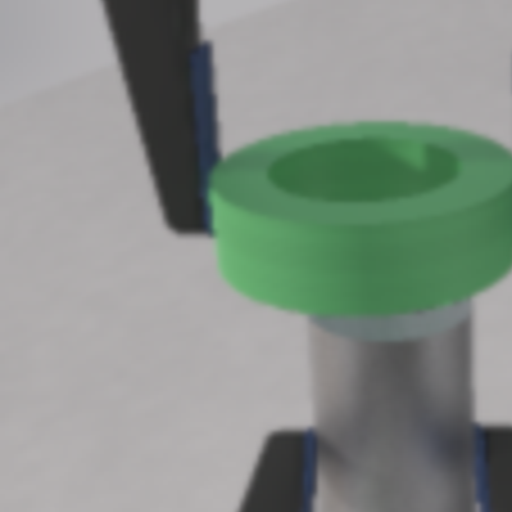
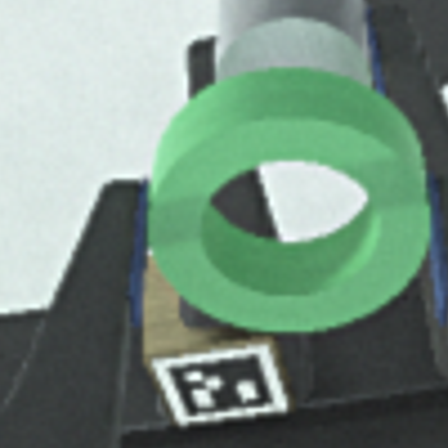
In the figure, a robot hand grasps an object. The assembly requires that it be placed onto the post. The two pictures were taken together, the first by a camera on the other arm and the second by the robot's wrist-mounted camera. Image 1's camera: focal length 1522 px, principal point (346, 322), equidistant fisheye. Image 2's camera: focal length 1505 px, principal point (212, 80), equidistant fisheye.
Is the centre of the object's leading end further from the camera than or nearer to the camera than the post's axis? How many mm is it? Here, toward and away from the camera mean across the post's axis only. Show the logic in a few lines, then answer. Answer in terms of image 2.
Image 2: leading end at (288, 176), post at (292, 84)
Image 1: leading end at (368, 255), post at (389, 304)
Let g be the gap along the axis, d the offset away from image 2's camera, and s the offset to the right in image 2
s ≈ -0.6 mm
In image 2 it looks 9.1 mm out along the axis: 0.58 g + 0.82 d = 9.1
In image 1 it looks 4.5 mm out along the axis: 0.91 g - 0.41 d - 0.07 s = 4.5
Solving: g = 7.5 mm, d = 5.8 mm
=> further, 5.8 mm
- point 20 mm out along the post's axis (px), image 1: (380, 102)
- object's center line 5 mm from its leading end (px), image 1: (365, 202)
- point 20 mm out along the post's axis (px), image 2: (295, 213)
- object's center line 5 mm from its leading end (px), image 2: (288, 209)
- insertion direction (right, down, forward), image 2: [0.03, -0.57, 0.82]
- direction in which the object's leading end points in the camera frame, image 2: [0.03, -0.58, 0.82]
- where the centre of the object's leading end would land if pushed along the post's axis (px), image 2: (287, 131)
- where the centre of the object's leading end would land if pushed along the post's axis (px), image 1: (372, 331)
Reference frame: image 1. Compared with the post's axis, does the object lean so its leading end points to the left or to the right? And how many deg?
0°
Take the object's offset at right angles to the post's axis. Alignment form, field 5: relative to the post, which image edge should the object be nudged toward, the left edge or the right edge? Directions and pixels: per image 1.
Right edge
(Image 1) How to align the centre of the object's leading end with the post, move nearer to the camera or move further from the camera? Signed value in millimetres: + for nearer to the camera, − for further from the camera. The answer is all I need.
-5.6
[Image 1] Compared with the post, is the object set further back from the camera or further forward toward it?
Further forward
